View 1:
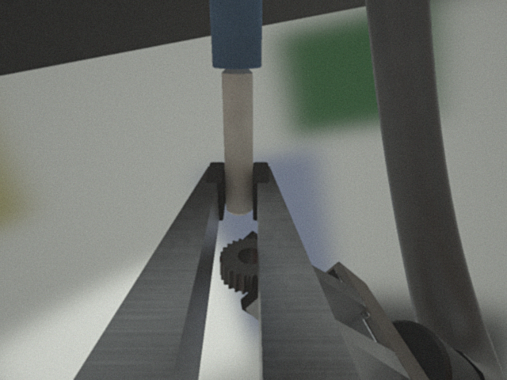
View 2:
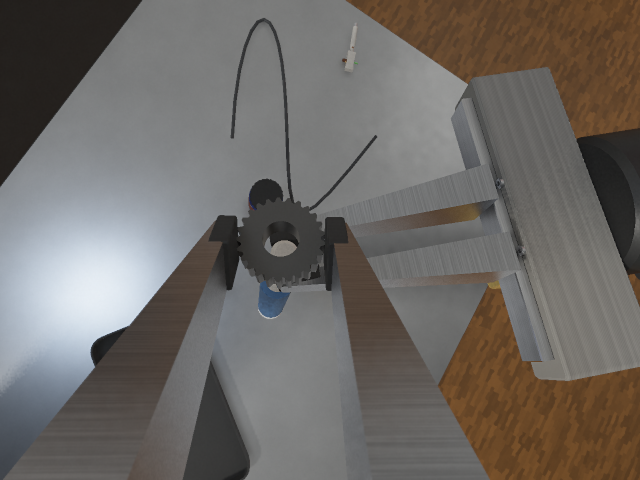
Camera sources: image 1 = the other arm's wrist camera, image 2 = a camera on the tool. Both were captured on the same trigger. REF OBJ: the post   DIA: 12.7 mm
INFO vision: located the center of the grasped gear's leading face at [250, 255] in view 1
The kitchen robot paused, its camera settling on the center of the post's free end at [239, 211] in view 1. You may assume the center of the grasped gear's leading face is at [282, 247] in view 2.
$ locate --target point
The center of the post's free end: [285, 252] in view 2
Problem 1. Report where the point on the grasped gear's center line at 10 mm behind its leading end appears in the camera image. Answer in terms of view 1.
[250, 270]
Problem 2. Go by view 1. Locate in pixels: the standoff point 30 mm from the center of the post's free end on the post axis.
[240, 264]
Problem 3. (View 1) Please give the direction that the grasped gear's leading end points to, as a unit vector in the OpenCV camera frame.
[0.03, -0.88, -0.47]
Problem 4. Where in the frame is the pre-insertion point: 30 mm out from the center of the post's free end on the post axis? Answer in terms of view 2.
[290, 231]
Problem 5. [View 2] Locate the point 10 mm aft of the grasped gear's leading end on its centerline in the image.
[281, 239]
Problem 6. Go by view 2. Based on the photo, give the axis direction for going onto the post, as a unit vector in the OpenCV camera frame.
[-0.15, 0.29, 0.94]
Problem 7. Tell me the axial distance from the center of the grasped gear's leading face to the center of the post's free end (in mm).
27.1
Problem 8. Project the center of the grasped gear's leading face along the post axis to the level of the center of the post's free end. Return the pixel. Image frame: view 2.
[278, 264]
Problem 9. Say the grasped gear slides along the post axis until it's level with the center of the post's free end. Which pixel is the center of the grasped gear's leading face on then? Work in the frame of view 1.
[250, 208]
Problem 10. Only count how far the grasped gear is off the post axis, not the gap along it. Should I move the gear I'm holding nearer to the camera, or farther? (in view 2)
I should move it farther.
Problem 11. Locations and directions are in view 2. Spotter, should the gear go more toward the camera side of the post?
No
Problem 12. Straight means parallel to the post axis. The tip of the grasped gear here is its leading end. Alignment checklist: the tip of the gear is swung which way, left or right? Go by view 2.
right
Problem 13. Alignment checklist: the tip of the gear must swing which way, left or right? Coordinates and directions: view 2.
left
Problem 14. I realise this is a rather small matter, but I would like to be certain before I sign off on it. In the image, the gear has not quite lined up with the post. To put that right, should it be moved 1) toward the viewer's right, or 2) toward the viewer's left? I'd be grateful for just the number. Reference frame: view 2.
1
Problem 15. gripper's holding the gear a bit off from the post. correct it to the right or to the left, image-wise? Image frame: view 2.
to the right
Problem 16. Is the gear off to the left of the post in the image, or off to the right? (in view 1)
It's off to the right.
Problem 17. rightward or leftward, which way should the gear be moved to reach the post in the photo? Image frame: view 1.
leftward
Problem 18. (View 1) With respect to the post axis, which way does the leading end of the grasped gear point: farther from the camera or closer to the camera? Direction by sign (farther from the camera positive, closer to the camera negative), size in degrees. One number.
-6
